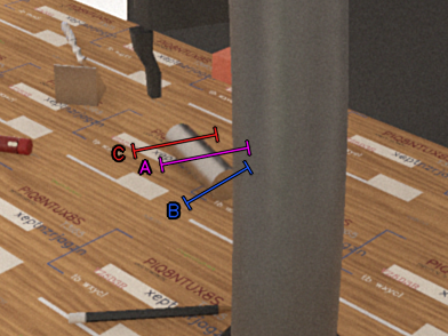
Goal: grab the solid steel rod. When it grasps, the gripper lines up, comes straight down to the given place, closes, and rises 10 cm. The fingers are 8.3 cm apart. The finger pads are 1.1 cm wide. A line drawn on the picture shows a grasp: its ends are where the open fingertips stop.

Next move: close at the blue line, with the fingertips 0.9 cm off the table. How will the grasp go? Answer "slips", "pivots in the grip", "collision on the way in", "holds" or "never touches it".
pivots in the grip
